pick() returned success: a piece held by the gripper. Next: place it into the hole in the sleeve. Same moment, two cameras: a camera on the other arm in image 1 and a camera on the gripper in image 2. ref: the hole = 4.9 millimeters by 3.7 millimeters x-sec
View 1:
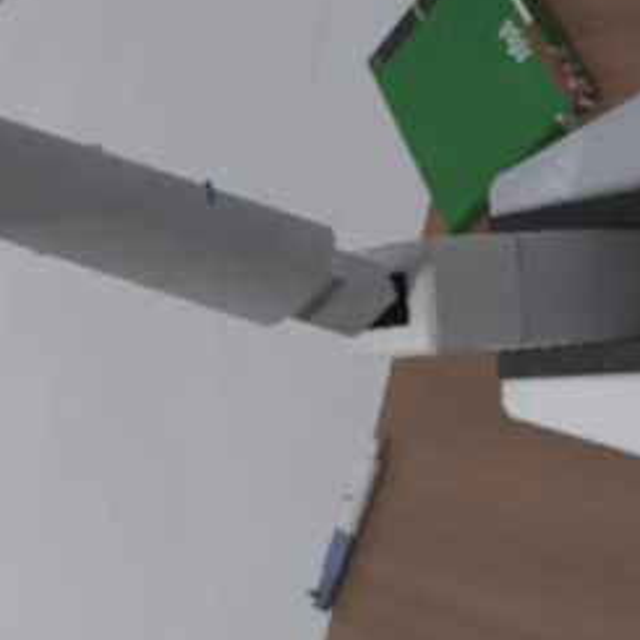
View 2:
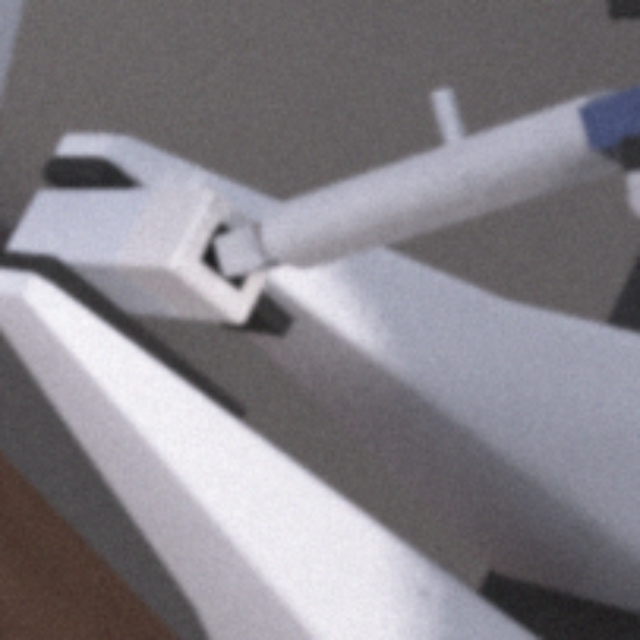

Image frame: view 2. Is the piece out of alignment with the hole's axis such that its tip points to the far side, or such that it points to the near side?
Near side
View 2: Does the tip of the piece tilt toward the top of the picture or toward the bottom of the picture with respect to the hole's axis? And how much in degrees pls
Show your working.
Tip at [236, 256]
30 mm back along its center line: [600, 133]
If it were straight, that would be at [564, 271]
The difference has a component of 141.4 px toward the top of the picture
At about 15.99 px/mm, that's 141.4 / 15.99 = 8.8 mm
Its back end leans asin(8.8 / 30) = 17° that way, so its tip points toward the bottom of the picture
Final answer: Down, 17 degrees
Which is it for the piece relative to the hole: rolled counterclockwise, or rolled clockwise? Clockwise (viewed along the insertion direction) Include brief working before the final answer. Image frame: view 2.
Across its tip, its midline runs from [231, 236] to [241, 276]
Matched to the hole, that would run from [240, 239] to [232, 272]
So it's rolled about 37° counterclockwise
Final answer: Counterclockwise
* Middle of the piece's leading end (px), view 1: [370, 302]
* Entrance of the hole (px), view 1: [383, 301]
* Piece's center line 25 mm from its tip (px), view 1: [38, 192]
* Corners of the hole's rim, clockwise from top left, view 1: [357, 277], [406, 269], [410, 326], [360, 331]
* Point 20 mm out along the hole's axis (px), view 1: [116, 317]
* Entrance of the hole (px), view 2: [229, 256]
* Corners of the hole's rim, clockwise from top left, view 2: [219, 219], [260, 253], [239, 293], [197, 260]
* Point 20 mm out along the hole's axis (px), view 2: [428, 266]
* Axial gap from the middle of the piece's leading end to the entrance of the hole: 0.9 mm
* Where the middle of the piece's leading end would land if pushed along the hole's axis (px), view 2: [228, 255]
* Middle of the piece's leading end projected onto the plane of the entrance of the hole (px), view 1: [382, 301]
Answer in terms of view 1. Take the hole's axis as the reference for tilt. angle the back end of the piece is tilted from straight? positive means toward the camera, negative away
-2°
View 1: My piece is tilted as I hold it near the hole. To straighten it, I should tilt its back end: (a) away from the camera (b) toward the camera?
b
